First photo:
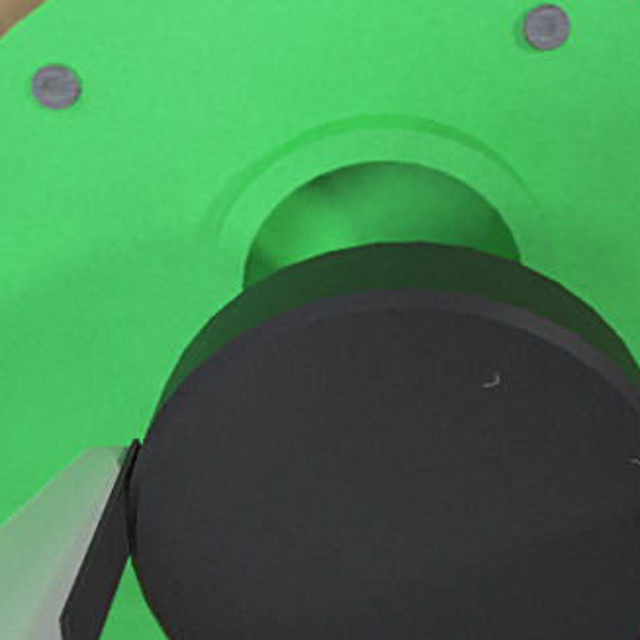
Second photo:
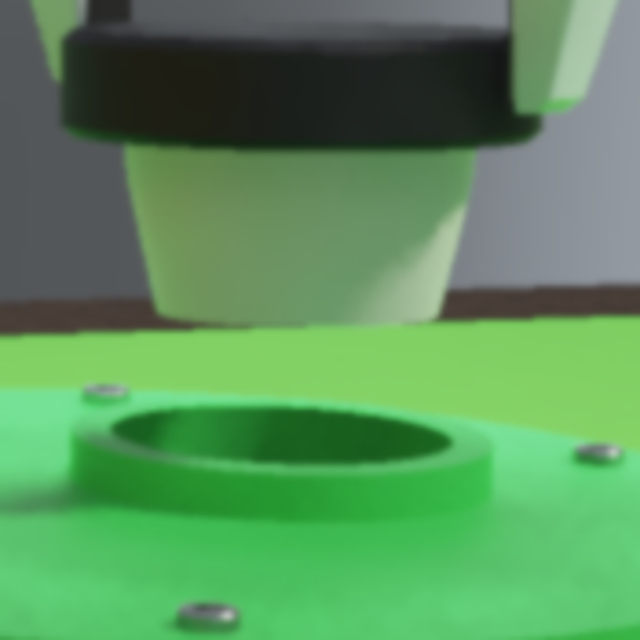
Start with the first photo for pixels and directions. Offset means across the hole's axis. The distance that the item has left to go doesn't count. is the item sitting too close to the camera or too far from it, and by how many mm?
too far from the camera, 1.6 mm
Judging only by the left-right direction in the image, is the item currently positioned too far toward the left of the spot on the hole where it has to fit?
No
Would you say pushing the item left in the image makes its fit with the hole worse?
No
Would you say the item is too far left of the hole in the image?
No
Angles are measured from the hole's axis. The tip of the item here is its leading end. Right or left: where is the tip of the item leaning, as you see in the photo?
right
